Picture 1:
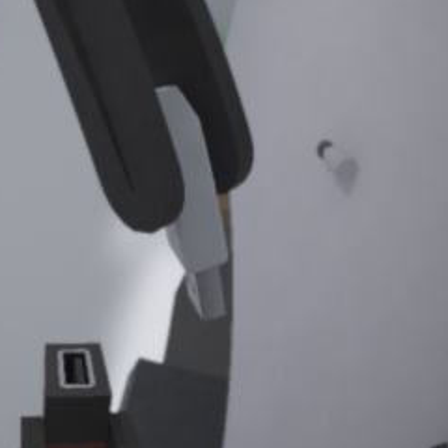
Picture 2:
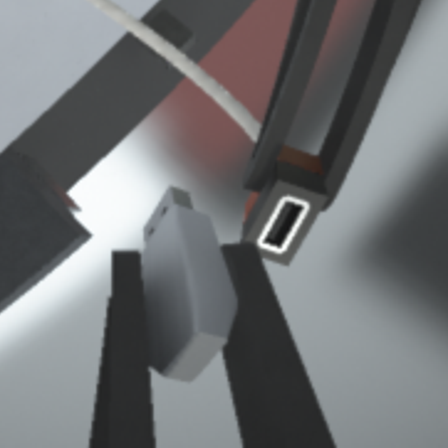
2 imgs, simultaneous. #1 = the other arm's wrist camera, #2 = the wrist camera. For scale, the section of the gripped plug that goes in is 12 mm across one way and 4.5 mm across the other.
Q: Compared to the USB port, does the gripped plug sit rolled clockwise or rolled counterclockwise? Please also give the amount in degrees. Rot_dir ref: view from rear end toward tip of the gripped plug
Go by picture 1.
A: clockwise, 4°
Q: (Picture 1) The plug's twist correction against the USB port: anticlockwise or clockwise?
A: The twist correction is anticlockwise.
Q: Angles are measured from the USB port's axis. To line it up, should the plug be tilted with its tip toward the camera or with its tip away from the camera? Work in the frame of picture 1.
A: Tilt it 6° with its tip toward the camera.
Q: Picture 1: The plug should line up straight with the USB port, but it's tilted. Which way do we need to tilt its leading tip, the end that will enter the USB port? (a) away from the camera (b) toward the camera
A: b
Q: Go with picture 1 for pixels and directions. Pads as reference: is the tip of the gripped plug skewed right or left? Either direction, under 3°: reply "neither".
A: neither
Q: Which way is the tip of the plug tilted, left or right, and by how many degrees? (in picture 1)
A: Right, 16 degrees
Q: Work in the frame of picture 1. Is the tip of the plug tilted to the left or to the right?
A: The tip is tilted to the right.
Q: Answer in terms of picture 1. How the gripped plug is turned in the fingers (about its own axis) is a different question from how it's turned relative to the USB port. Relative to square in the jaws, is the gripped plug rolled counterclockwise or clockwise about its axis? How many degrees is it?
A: clockwise, 26°
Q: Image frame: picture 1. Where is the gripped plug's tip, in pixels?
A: (206,304)
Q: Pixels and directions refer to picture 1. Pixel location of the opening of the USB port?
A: (75,367)
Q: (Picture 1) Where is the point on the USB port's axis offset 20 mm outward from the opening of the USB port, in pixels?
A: (80,280)
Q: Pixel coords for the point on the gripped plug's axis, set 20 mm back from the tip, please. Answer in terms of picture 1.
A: (188,215)
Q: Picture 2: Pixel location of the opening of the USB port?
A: (283,224)
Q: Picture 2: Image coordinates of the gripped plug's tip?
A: (165,210)
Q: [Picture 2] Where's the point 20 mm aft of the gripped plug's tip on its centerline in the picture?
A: (176,265)
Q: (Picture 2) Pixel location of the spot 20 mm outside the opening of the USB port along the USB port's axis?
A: (283,269)
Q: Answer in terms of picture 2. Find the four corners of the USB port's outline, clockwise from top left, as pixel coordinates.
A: (285,199), (305,206), (280,249), (261,242)
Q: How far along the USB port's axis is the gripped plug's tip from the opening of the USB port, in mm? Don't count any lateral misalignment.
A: 12.8 mm
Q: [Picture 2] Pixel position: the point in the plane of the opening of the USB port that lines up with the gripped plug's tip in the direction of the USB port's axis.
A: (176,187)
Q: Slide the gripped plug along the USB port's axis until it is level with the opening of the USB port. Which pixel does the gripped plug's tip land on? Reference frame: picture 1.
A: (197,356)
